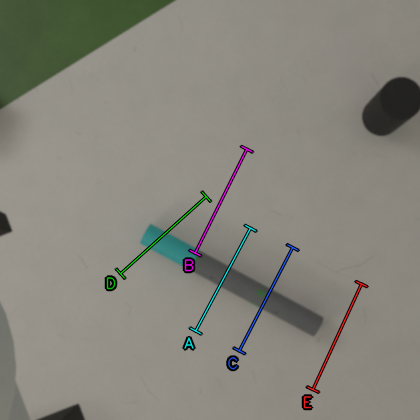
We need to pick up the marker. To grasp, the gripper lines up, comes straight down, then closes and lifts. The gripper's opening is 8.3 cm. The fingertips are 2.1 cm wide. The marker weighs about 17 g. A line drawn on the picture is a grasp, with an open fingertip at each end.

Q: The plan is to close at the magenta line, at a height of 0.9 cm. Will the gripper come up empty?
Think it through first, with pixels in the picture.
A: Open fingertips: (195, 253) and (246, 149)
Way in: a finger hits the marker at (178, 251).
Answer: Yes
